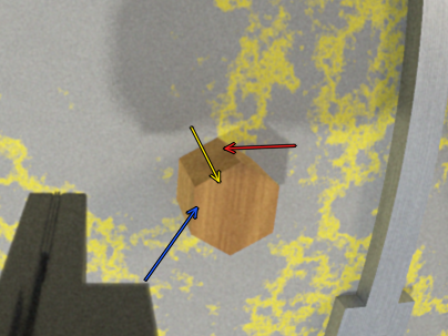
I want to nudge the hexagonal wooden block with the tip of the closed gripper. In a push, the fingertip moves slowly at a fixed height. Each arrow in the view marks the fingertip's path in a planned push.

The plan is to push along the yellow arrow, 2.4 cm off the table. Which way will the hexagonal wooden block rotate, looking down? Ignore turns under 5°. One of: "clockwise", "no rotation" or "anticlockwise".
no rotation
